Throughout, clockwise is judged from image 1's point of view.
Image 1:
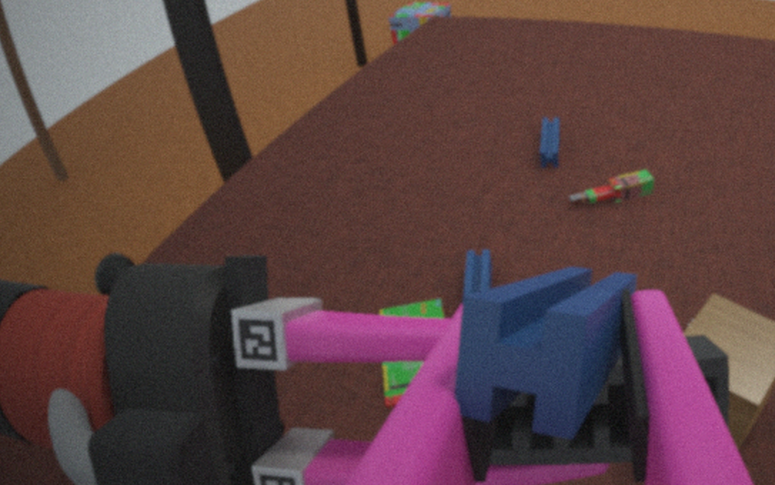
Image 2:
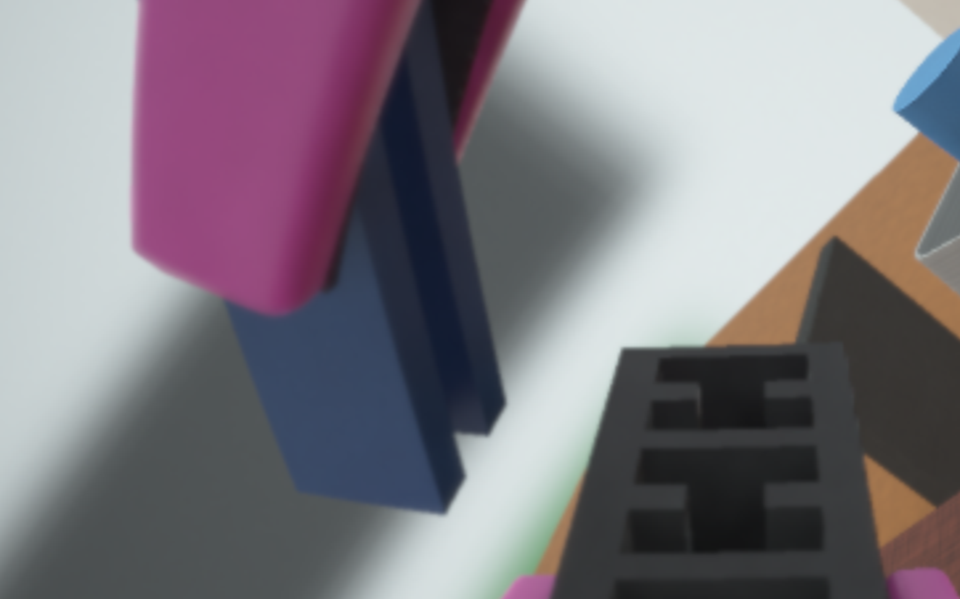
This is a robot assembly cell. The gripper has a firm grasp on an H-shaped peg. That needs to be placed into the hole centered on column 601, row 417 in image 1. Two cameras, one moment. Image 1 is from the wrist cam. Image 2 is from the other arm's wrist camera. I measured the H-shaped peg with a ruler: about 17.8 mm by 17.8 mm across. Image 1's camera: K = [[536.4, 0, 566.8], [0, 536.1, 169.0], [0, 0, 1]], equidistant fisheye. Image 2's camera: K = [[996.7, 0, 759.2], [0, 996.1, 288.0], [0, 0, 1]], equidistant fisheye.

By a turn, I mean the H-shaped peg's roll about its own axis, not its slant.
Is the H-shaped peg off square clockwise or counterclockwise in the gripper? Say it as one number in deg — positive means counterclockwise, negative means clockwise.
-8
